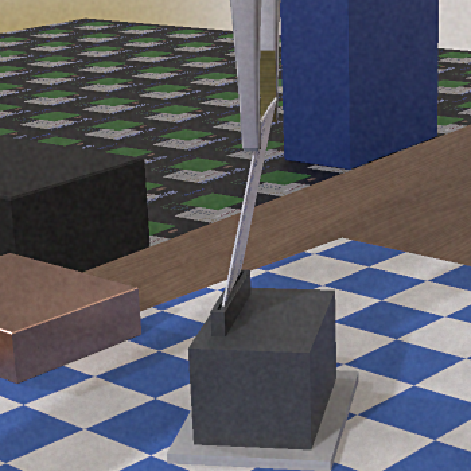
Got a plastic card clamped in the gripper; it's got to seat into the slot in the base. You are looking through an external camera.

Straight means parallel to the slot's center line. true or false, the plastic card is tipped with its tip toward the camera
false

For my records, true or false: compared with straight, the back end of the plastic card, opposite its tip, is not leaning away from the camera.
True

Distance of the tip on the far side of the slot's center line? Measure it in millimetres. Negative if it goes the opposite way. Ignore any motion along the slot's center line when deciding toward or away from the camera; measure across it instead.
2.8

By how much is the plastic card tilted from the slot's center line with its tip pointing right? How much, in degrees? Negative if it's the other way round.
-13
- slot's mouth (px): (231, 289)
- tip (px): (232, 286)
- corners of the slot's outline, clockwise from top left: (240, 271), (243, 272), (220, 308), (217, 308)
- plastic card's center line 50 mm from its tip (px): (252, 185)
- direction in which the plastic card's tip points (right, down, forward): [-0.21, 0.90, 0.38]
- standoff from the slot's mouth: 0.3 mm
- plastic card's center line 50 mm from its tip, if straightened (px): (227, 182)
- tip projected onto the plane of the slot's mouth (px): (232, 287)
